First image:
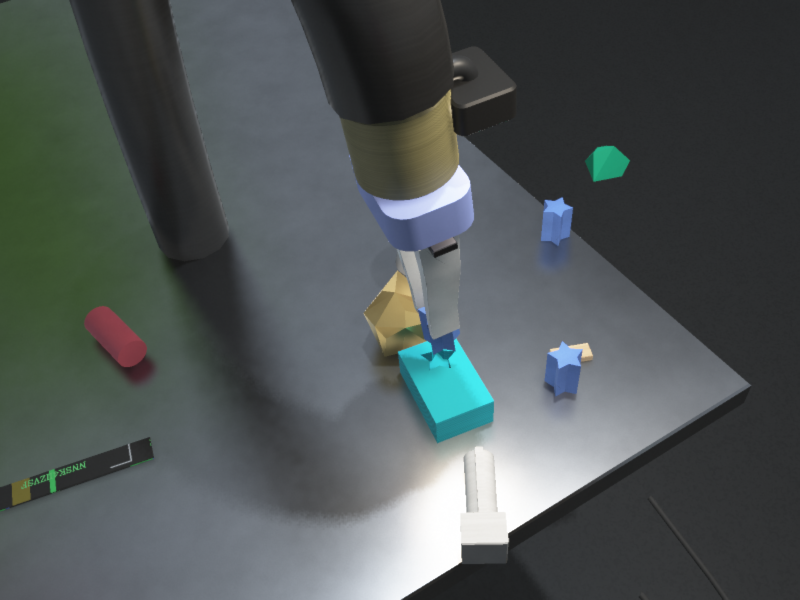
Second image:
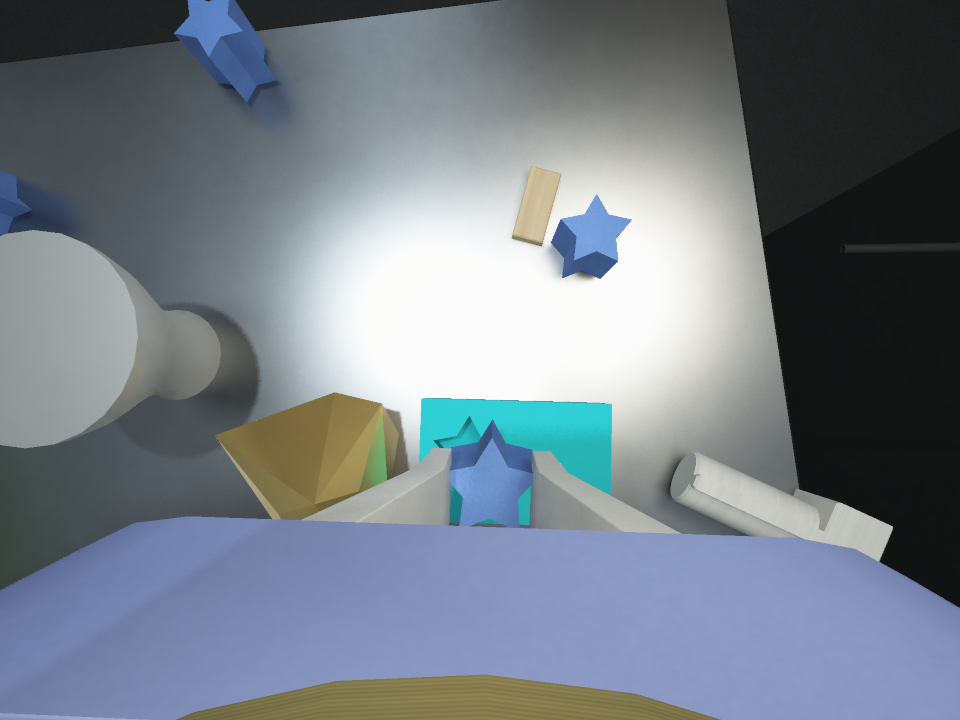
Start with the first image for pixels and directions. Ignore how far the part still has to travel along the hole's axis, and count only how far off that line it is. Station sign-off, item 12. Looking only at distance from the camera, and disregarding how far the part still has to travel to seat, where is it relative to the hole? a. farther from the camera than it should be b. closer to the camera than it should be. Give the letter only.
b
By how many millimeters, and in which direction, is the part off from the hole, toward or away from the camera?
8.7 mm toward the camera
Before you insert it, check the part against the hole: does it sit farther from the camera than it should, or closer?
Closer
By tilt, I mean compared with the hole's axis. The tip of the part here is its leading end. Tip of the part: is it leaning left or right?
Right.
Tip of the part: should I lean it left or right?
Left.
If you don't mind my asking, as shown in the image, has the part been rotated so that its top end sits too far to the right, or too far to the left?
Its top end sits 5° too far to the left.
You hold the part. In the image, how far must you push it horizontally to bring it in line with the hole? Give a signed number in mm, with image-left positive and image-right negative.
+4.3 mm
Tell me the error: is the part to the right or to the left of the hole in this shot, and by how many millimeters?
To the right, 4.3 millimeters
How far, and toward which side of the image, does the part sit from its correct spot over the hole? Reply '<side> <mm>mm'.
right 4.3mm
